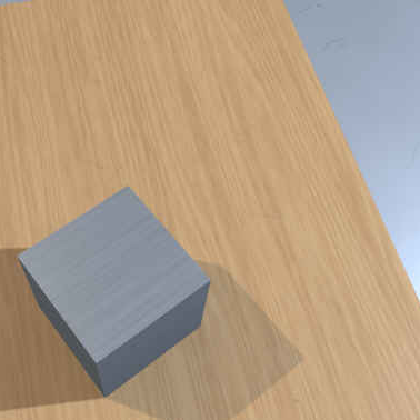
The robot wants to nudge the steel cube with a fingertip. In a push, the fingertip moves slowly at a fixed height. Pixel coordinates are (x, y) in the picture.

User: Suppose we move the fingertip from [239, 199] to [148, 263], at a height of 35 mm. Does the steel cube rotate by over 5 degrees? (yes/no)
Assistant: no
